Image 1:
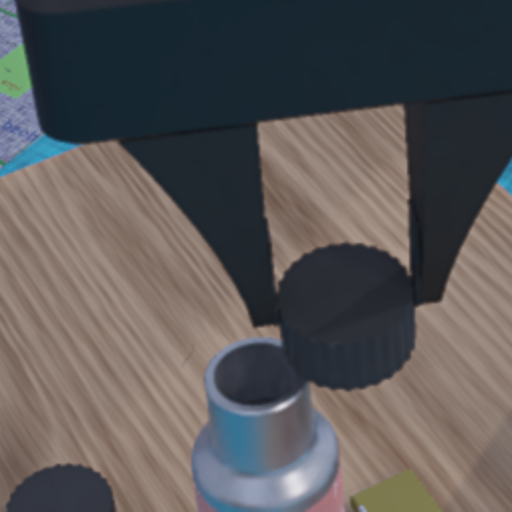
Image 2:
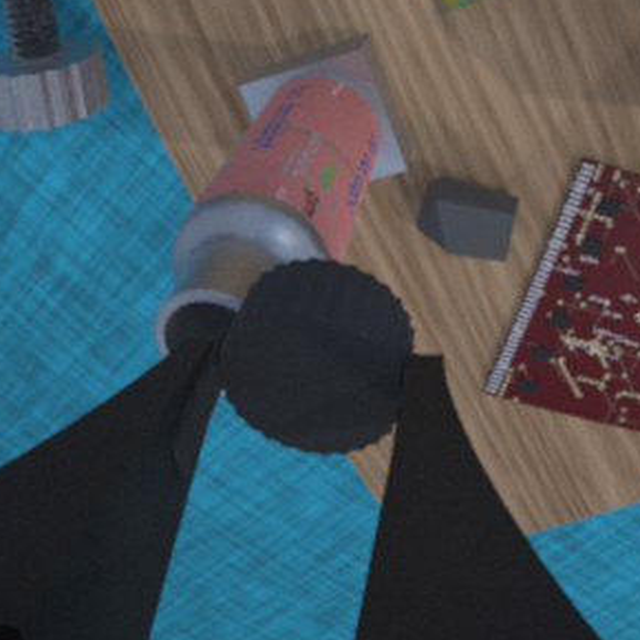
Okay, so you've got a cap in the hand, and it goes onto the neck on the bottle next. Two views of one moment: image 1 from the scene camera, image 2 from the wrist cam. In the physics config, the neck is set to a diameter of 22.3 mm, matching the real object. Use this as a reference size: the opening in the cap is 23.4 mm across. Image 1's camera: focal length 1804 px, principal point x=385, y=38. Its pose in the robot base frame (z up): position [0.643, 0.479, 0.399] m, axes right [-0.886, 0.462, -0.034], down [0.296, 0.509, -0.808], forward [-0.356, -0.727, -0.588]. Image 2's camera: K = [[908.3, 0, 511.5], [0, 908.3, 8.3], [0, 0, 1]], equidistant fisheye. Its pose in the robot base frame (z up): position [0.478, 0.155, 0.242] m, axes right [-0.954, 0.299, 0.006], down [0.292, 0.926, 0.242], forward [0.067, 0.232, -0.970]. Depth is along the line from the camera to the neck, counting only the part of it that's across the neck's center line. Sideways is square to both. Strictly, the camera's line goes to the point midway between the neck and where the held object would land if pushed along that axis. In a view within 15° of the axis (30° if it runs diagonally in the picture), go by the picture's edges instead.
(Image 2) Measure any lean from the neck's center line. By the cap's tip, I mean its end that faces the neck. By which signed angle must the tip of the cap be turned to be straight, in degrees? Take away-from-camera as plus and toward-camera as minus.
+3°
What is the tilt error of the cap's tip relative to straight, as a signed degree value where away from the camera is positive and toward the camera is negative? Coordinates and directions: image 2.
-3°
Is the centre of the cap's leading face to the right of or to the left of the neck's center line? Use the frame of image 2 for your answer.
Right
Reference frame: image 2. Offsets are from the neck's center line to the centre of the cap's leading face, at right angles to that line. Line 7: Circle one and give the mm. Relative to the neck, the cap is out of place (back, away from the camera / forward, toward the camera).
Forward, toward the camera, 13.3 mm
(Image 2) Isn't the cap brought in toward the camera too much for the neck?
Yes
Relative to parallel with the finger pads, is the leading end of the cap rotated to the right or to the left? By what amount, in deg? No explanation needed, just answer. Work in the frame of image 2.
Right, 1°
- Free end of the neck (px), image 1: x=256, y=373
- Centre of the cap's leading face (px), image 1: x=348, y=338
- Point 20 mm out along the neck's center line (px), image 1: x=249, y=305
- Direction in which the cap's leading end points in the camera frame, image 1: [0.04, 0.78, 0.63]
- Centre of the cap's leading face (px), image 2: x=327, y=331
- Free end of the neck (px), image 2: x=213, y=345
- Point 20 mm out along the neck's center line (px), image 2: x=179, y=417
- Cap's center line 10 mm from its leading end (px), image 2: x=315, y=369
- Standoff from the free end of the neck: 0.9 mm
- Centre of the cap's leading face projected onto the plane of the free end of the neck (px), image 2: x=328, y=327
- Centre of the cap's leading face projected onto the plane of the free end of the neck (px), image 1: x=349, y=341
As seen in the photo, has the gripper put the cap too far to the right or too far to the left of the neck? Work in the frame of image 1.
It has put it too far to the right.
